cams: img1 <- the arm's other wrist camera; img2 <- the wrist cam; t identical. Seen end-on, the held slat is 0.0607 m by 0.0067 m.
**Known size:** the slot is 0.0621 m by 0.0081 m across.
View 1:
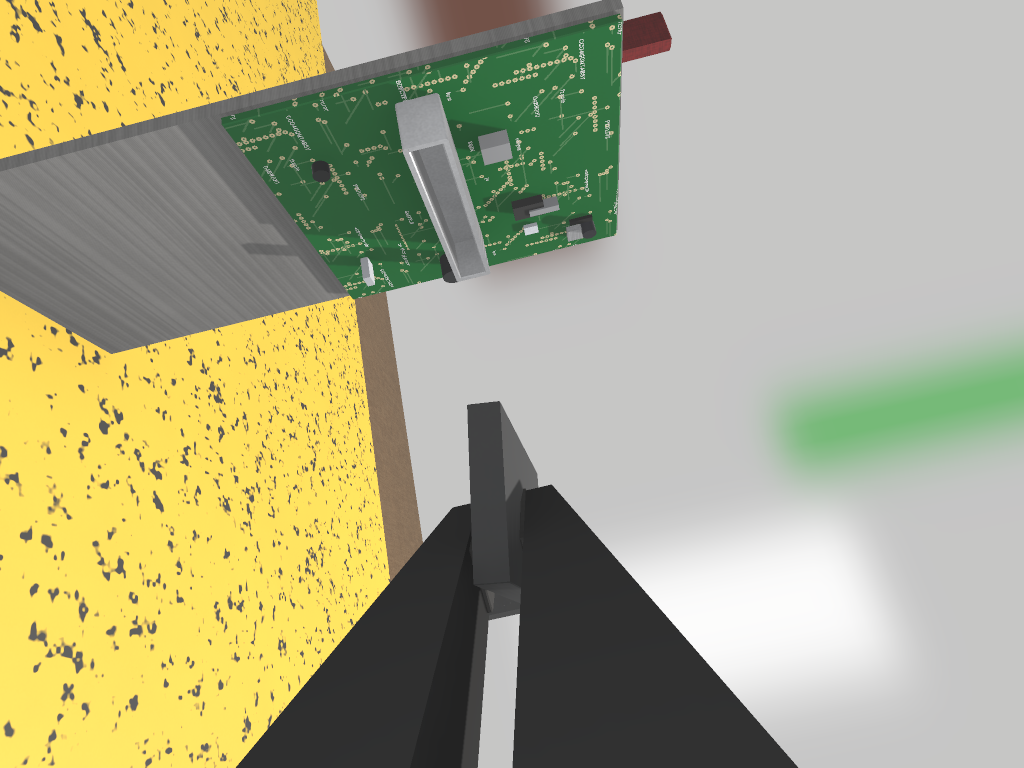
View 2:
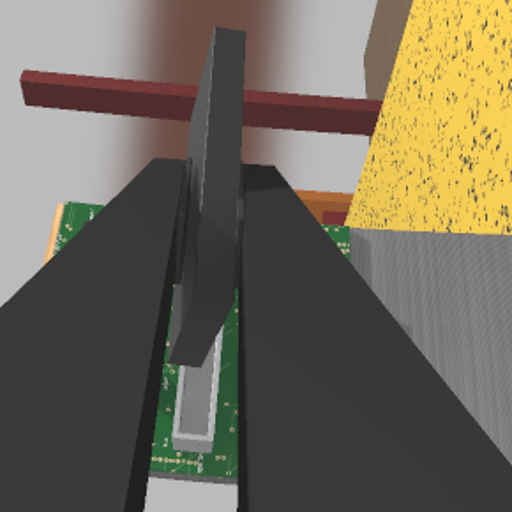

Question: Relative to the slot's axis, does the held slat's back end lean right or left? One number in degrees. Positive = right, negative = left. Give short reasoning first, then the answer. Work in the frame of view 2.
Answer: Leading end at [194, 236]
30 mm back along its center line: [218, 162]
If it were straight, that would be at [197, 157]
The difference has a component of 21.6 px right
At about 5.32 px/mm, that's 21.6 / 5.32 = 4.1 mm
Its back end leans asin(4.1 / 30) = 8° that way, so its leading end points left
Answer: +8
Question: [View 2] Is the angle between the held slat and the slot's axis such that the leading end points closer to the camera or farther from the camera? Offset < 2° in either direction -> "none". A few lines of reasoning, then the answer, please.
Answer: If it were straight, the held slat would be seen about 30° from end-on
It's seen about 29° from end-on
Its back end leans 30 - 29 = 1° closer to the camera, so its leading end points farther from the camera
Answer: none
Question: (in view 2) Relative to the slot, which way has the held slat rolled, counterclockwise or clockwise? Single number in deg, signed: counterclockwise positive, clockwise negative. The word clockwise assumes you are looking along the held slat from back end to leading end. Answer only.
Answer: +1
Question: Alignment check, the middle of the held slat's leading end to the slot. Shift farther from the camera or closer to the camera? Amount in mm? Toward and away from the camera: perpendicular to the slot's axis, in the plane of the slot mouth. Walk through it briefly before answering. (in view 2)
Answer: View 2: leading end at [194, 236], slot at [202, 336]
View 1: leading end at [508, 444], slot at [453, 221]
Let g be the gap along the axis, d the offset away from view 2's camera, and s the offset to the right in view 2
s ≈ -3.4 mm
In view 2 it looks 21.8 mm out along the axis: 0.38 g + 0.92 d + 0.02 s = 21.8
In view 1 it looks 53.8 mm out along the axis: 0.81 g + 0.59 d + 0.08 s = 53.8
Solving: g = 70.7 mm, d = -5.4 mm
Answer: Farther, 5.4 mm
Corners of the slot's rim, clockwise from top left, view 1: [410, 152], [442, 144], [484, 272], [461, 278]
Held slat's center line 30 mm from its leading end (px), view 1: [515, 572]
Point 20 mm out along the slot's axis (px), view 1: [464, 280]
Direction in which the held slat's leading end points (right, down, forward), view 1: [-0.06, -0.93, 0.37]
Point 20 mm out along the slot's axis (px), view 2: [204, 309]
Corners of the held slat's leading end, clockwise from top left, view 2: [189, 124], [217, 128], [200, 368], [167, 364]
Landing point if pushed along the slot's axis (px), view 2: [190, 352]
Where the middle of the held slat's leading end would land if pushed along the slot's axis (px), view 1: [459, 207]
